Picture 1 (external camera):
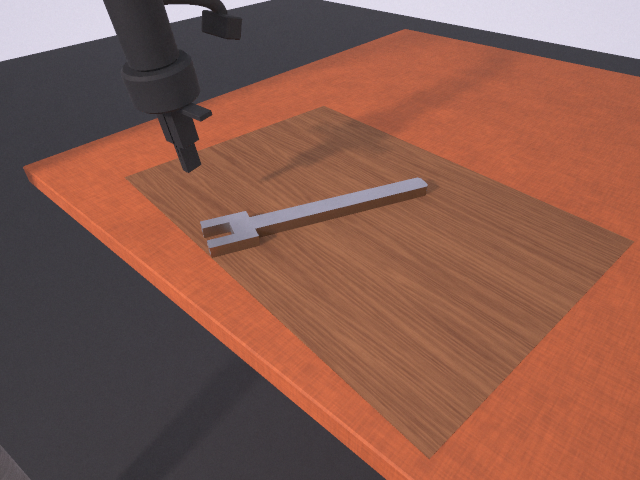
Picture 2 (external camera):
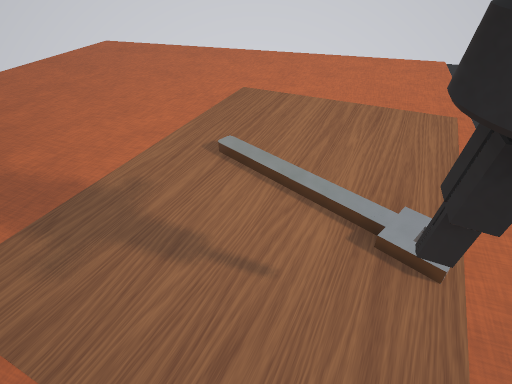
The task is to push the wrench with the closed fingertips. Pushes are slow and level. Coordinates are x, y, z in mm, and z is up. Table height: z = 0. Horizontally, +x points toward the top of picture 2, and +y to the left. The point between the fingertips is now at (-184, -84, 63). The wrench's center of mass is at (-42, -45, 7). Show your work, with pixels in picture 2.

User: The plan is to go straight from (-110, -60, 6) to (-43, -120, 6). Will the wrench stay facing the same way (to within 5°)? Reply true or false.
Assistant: Center of mass: (321, 191)
Path: (349, 237) to (390, 191)
Looking along the push, its line passes 56 mm right of the center of mass.
Pushing on the right turns it counterclockwise.
Answer: false
